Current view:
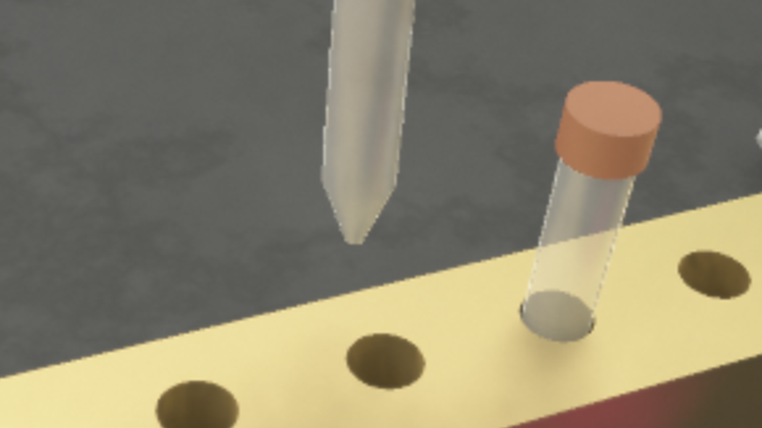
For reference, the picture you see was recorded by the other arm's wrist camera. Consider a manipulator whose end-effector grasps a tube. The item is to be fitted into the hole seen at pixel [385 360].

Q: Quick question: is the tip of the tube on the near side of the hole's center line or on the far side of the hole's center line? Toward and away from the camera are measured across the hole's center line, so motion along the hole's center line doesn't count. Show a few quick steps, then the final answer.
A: Tip at (353, 239), hole at (385, 360)
Gap along the axis ≈ 11.3 mm
Pushed straight in, it lands at (346, 303)
Its miss has a component of 52.3 px to the far side
Scale that way ≈ 5.05 px/mm
Offset = 52.3 / 5.05 = 10.4 mm
Answer: Far side

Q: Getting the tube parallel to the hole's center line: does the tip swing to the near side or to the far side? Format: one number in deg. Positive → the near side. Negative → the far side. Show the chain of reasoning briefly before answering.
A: Tip at (353, 239)
30 mm back along its center line: (372, 18)
If it were straight, that would be at (376, 40)
The difference has a component of 25.1 px to the far side
At about 4.54 px/mm, that's 25.1 / 4.54 = 5.5 mm
Its upper end leans asin(5.5 / 30) = 11° that way, so its tip points to the near side
Answer: -11
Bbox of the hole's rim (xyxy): [346, 333, 425, 389]
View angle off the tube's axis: 61°
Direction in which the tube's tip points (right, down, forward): [-0.06, 0.80, 0.59]
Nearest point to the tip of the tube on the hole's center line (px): (395, 297)
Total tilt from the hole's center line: 11°
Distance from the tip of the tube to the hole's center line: 12.1 mm
